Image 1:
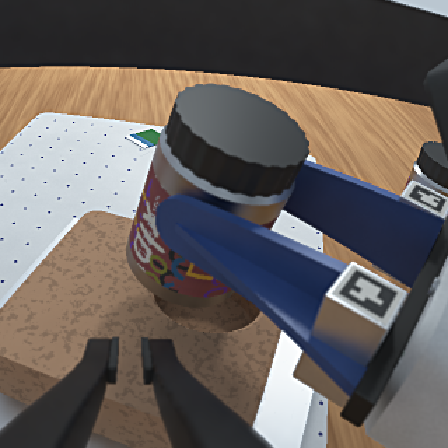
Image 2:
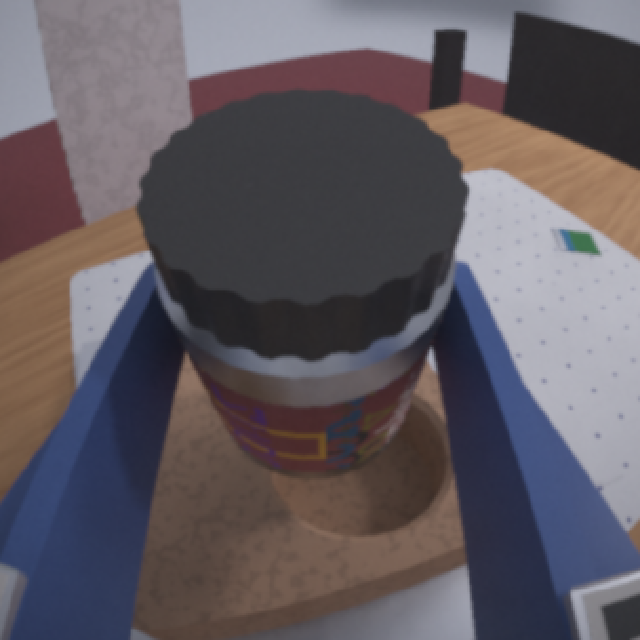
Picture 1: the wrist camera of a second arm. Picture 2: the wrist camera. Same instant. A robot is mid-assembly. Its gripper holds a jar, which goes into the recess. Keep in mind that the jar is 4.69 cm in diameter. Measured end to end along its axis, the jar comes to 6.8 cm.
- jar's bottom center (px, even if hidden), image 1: (182, 262)
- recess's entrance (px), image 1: (209, 288)
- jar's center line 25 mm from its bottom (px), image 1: (202, 217)
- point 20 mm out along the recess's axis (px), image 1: (216, 251)
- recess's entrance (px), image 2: (358, 450)
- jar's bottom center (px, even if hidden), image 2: (312, 390)
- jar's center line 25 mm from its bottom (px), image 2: (309, 338)
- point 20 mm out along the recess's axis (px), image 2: (363, 407)
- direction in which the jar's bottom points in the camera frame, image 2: [0.00, 0.63, 0.78]
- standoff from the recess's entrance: 17 mm
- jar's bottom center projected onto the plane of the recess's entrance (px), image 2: (314, 428)
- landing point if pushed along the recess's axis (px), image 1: (178, 294)
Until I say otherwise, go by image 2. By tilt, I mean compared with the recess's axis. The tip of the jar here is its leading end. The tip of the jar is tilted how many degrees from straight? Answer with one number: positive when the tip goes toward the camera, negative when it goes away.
-13°
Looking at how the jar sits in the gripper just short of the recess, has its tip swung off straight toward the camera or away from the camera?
Its tip has swung 13° away from the camera.
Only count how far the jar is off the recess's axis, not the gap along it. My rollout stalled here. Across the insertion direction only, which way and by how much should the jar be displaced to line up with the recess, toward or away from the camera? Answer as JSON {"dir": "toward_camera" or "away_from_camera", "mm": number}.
{"dir": "toward_camera", "mm": 7}
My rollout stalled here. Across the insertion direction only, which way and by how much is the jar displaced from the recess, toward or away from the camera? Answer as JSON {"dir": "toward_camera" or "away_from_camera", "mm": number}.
{"dir": "away_from_camera", "mm": 7}
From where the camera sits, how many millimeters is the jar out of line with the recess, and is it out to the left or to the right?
12 mm, to the left
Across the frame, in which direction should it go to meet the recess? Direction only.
right
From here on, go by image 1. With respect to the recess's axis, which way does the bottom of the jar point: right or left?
left
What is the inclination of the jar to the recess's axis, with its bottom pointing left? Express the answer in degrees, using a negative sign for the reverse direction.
12
